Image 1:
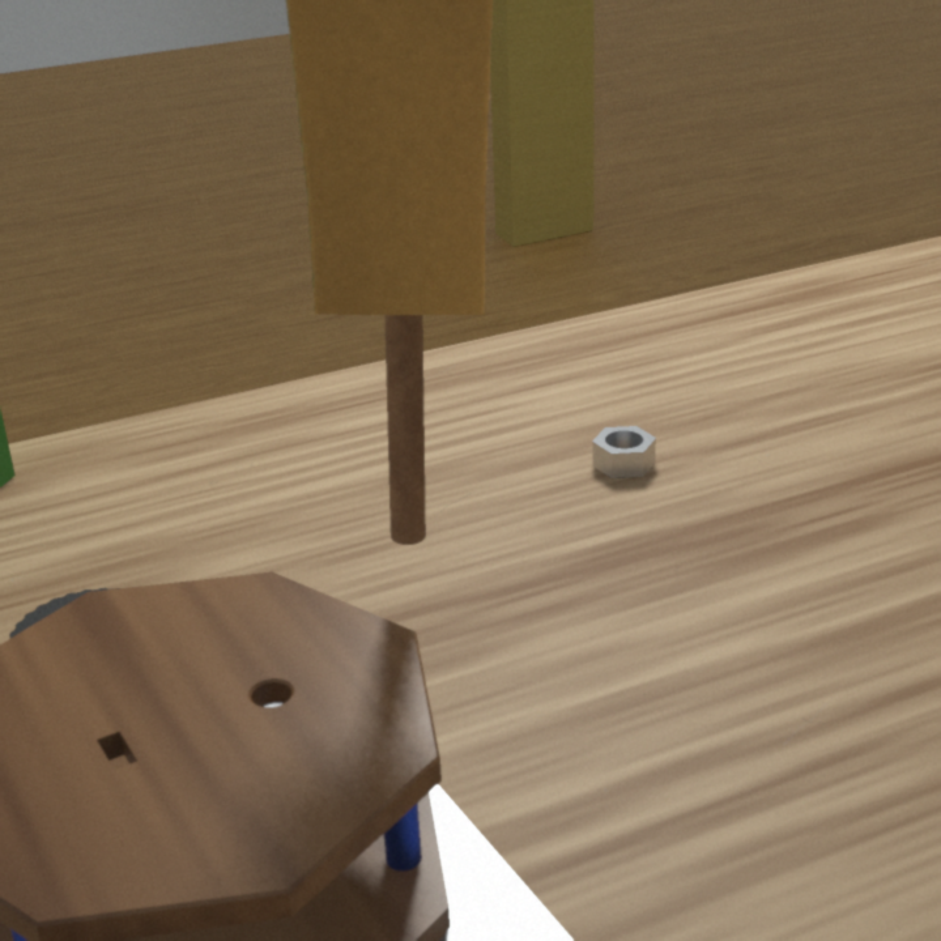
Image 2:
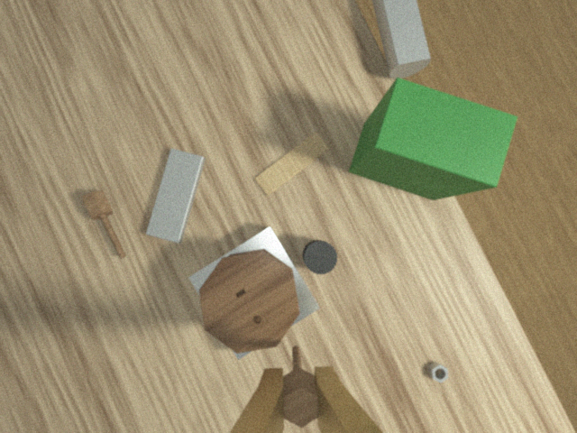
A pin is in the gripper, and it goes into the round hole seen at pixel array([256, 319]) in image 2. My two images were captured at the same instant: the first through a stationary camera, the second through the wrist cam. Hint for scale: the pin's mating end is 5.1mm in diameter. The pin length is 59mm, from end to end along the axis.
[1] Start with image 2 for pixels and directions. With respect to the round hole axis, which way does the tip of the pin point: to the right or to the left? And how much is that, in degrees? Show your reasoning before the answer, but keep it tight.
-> Tip at (295, 349)
50 mm back along its center line: (299, 396)
If it were straight, that would be at (298, 392)
The difference has a component of 1.6 px to the right
At about 2.05 px/mm, that's 1.6 / 2.05 = 0.8 mm
Its rear end leans asin(0.8 / 50) = 1° that way, so its tip points to the left
Answer: 1° left

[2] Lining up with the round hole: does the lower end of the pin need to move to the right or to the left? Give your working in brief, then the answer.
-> Tip at (295, 349), round hole at (256, 319)
Gap along the axis ≈ 7.5 mm
Pushed straight in, it lands at (295, 345)
Its miss has a component of 41.3 px to the right
Scale that way ≈ 1.45 px/mm
Offset = 41.3 / 1.45 = 28.5 mm
Answer: Left

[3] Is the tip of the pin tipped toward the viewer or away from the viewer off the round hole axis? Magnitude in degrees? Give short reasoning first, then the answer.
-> If it were straight, the pin would be seen about 22° from end-on
It's seen about 25° from end-on
Its rear end leans 25 - 22 = 3° away from the viewer, so its tip points toward the viewer
Answer: 3° toward

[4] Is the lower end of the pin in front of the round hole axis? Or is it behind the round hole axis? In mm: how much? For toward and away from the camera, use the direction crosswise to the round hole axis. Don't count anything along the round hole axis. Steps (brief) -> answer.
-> Image 2: tip at (295, 349), round hole at (256, 319)
Image 1: tip at (408, 535), round hole at (271, 692)
Let g be the gap along the axis, d the offset away from image 2's camera, and s the offset to the right in image 2
s ≈ 28.4 mm
In image 2 it looks 9.3 mm out along the axis: 0.31 g + 0.93 d - 0.21 s = 9.3
In image 1 it looks 19.4 mm out along the axis: 0.8 g - 0.2 d + 0.57 s = 19.4
Solving: g = 7.5 mm, d = 13.9 mm
Answer: 13.9 mm behind

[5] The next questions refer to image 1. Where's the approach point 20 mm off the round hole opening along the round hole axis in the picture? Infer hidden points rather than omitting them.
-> (254, 565)

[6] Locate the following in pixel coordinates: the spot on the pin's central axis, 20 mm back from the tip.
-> (405, 412)

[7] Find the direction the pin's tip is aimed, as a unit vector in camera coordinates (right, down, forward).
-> [0.00, 0.88, 0.48]

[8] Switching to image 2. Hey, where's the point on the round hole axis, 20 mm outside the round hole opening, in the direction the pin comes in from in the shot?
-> (253, 329)

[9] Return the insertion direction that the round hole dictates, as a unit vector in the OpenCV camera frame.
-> [0.00, 0.05, 1.00]

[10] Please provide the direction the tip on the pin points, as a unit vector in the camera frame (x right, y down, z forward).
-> [-0.01, 0.01, 1.00]

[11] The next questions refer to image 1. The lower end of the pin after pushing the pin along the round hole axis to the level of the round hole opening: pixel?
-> (411, 578)

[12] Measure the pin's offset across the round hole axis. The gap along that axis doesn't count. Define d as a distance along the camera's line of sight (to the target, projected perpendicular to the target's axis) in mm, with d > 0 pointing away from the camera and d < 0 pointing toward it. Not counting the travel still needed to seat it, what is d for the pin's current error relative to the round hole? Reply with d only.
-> 23.8

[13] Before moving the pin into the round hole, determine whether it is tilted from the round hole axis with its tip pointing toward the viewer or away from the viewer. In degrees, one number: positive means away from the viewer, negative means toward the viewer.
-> 0

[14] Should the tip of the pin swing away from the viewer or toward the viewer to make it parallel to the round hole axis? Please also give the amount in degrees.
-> 0°
